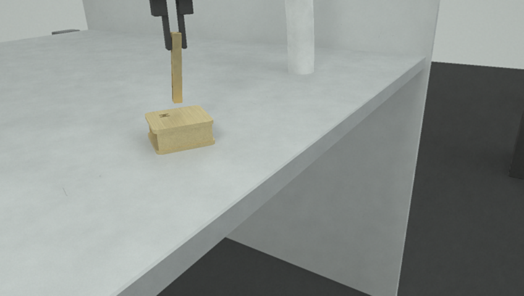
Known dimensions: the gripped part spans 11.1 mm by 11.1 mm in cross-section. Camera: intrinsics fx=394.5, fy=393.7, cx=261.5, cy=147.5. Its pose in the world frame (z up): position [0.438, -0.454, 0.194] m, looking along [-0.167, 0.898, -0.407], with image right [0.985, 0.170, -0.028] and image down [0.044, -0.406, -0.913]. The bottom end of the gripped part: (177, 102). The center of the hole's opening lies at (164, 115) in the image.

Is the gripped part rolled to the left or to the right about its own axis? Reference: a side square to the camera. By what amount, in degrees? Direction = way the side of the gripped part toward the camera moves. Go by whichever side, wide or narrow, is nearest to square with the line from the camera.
Hard to tell from this view: somewhere between 35 degrees left and 19 degrees right. A closer look or another angle would help.
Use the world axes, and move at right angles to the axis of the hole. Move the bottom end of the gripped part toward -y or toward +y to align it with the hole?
-y
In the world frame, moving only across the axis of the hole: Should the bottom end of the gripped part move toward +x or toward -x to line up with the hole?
-x
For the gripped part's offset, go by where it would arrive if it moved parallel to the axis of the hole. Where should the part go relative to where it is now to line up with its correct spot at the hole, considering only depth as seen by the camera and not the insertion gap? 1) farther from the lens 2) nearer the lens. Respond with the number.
2
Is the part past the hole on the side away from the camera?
Yes
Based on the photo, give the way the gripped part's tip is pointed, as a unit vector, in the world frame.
[-0.10, -0.01, -1.00]
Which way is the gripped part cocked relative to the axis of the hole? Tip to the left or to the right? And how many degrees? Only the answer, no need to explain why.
left, 5 degrees
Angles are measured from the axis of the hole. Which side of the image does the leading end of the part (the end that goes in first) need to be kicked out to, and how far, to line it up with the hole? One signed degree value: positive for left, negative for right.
-5°
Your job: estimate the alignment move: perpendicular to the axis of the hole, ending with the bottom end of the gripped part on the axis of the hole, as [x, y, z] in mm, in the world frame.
[-10.7, -20.9, 0.0]
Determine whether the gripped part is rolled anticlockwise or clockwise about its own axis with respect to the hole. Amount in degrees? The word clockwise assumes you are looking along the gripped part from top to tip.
Unclear from this view: somewhere between 33 degrees clockwise and 20 degrees anticlockwise. A closer look or another angle would help.
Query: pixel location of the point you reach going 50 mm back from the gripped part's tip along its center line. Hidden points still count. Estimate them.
(176, 63)
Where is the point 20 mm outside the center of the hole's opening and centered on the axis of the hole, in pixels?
(162, 100)
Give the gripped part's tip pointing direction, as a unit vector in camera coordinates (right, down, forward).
[-0.07, 0.91, 0.42]
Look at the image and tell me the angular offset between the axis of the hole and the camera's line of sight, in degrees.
72 degrees
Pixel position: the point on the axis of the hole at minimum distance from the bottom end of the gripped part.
(163, 106)
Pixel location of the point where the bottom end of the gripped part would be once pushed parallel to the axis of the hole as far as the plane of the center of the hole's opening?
(178, 110)
